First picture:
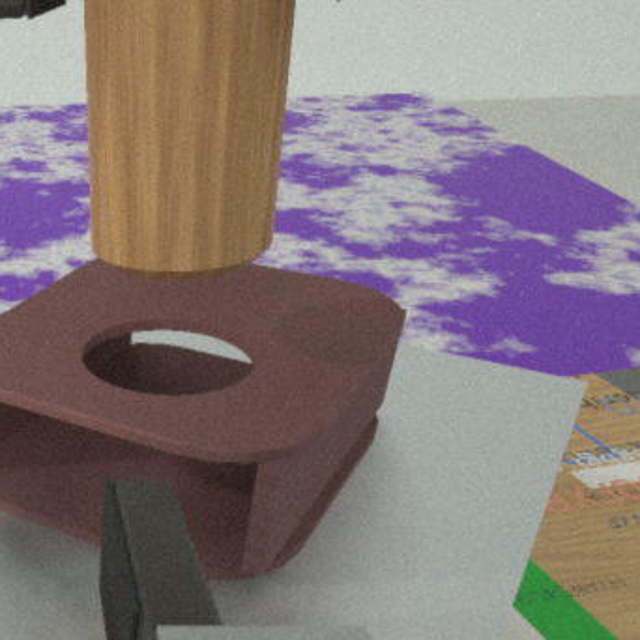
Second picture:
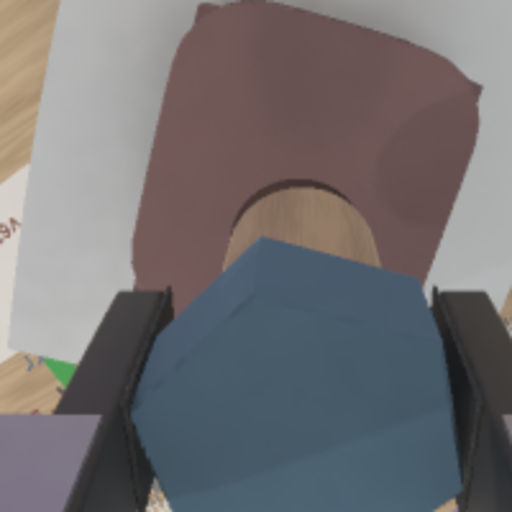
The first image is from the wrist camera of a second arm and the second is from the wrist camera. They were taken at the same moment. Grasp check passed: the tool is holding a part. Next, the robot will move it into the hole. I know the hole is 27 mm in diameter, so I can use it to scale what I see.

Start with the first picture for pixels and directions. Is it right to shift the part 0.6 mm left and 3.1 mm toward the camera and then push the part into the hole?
Not yet. Swing the part's tail end 3 deg right, pivoting on its tip. Then make that move, and push it straight in.
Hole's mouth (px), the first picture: [167, 354]
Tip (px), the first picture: [180, 254]
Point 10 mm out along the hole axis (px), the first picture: [172, 291]
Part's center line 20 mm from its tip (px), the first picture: [184, 102]
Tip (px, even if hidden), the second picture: [302, 254]
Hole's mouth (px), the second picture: [297, 243]
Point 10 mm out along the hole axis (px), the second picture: [300, 262]
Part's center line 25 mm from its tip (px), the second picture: [302, 314]
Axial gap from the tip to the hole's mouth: 14.5 mm
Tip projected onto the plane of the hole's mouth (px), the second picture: [298, 228]
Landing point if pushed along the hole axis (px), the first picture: [172, 346]
